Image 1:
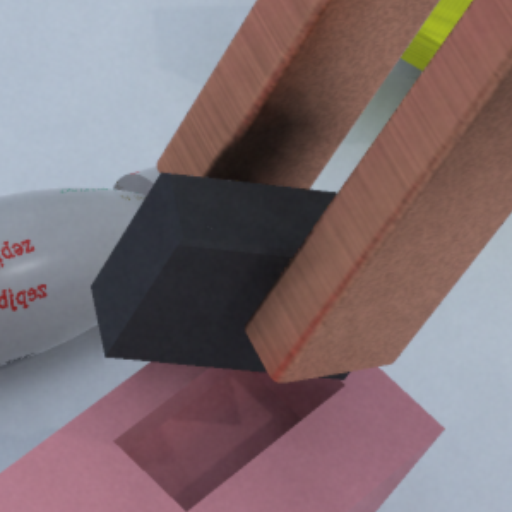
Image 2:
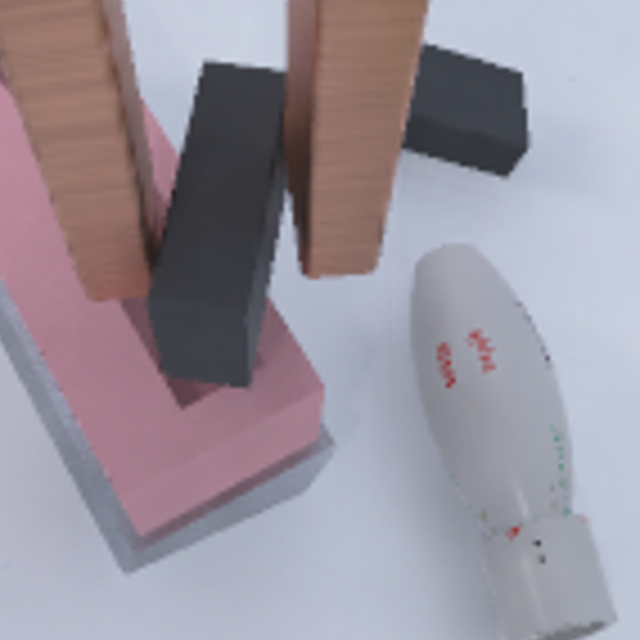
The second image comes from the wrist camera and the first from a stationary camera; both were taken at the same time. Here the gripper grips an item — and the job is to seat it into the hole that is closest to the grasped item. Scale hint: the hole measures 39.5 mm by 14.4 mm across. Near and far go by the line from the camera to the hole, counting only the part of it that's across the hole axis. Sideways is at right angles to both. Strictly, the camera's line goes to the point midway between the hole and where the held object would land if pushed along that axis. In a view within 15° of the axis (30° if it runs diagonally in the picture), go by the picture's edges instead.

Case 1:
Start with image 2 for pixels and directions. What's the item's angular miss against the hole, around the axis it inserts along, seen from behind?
39 degrees clockwise
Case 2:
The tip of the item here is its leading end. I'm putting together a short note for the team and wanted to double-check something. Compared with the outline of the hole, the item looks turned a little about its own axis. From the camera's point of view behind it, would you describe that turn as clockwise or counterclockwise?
Clockwise
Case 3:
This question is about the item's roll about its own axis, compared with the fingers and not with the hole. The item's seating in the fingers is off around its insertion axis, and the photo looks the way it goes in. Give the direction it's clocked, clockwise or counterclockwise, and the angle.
clockwise, 16°
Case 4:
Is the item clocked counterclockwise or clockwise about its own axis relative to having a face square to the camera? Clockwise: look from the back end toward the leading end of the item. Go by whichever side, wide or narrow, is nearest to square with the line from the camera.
Clockwise
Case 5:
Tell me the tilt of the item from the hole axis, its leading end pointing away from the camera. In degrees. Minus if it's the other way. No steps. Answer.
0
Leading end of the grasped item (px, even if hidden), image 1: (215, 336)
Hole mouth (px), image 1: (231, 412)
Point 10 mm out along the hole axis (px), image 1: (261, 372)
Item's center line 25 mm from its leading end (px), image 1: (289, 229)
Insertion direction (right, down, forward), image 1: [-0.27, 0.55, 0.79]
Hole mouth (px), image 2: (162, 283)
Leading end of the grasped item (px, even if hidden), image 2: (230, 269)
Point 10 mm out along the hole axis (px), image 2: (156, 254)
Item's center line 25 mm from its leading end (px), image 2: (224, 186)
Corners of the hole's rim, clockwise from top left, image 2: (66, 209), (145, 169), (265, 364), (181, 409)
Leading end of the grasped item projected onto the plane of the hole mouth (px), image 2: (231, 280)
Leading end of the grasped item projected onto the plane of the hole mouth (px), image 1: (204, 352)
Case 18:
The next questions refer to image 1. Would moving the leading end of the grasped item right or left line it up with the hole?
Right
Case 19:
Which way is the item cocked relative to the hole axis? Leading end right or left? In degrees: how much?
0 degrees
